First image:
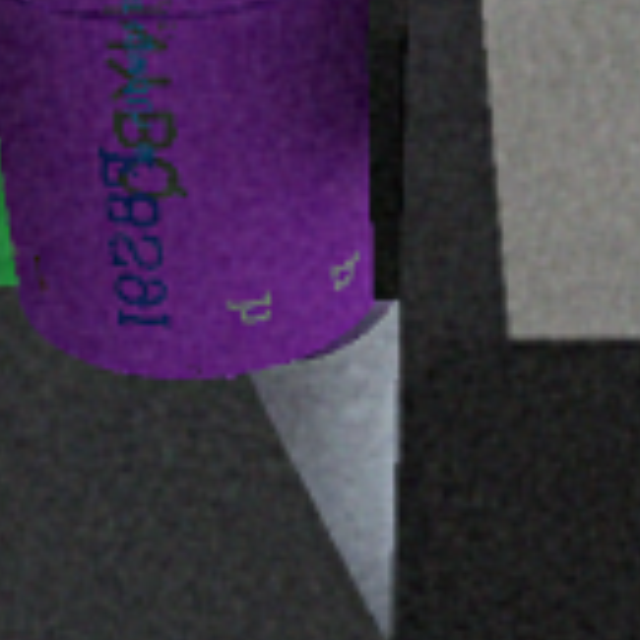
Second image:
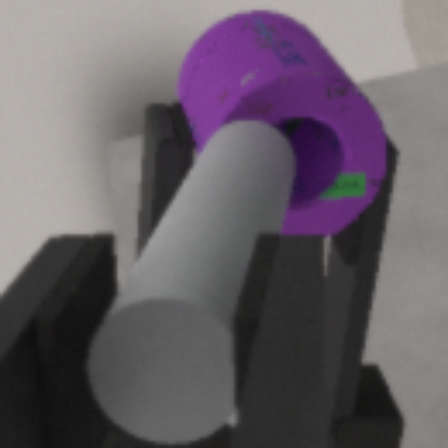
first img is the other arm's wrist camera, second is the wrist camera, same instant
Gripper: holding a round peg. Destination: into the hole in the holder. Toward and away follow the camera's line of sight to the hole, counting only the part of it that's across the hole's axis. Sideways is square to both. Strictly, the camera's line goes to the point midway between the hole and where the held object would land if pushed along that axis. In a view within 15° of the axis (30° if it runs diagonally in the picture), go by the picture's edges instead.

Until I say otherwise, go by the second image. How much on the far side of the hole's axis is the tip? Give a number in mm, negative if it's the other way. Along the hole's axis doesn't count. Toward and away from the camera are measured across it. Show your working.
The second image: tip at (248, 165), hole at (299, 162)
The first image: tip at (313, 298), hole at (202, 274)
Let g be the gap along the axis, d the offset away from the second image's camera, and s the offset to the right in the second image
s ≈ -7.4 mm
In the second image it looks -3.5 mm out along the axis: 0.43 g + 0.9 d + 0.04 s = -3.5
In the first image it looks 2.7 mm out along the axis: 0.85 g + 0.4 d - 0.34 s = 2.7
Solving: g = 2.4 mm, d = -4.7 mm
So: -4.7
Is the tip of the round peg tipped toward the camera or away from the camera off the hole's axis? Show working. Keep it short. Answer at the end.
Tip at (248, 165)
50 mm back along its center line: (206, 269)
If it were straight, that would be at (322, 324)
The difference has a component of 92.8 px toward the camera
At about 7.34 px/mm, that's 92.8 / 7.34 = 12.6 mm
Its rear end leans asin(12.6 / 50) = 15° that way, so its tip points away from the camera
So: away
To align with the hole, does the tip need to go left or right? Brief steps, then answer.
Tip at (248, 165), hole at (299, 162)
Gap along the axis ≈ 2.4 mm
Pushed straight in, it lands at (245, 160)
Its miss has a component of 46.9 px left
Scale that way ≈ 6.31 px/mm
Offset = 46.9 / 6.31 = 7.4 mm
So: right
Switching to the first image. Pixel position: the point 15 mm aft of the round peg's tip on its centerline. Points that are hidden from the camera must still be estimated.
(370, 425)
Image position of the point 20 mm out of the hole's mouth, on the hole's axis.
(219, 468)
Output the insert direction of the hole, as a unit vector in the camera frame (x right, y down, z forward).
[0.00, -0.90, -0.43]
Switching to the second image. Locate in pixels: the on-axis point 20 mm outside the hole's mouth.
(329, 214)
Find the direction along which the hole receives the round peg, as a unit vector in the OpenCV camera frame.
[-0.27, -0.52, 0.81]
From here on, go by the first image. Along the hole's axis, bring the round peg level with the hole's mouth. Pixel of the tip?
(311, 273)
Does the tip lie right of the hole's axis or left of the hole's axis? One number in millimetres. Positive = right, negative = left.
8.8
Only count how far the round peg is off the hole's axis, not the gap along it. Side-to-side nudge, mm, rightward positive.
-8.8 mm
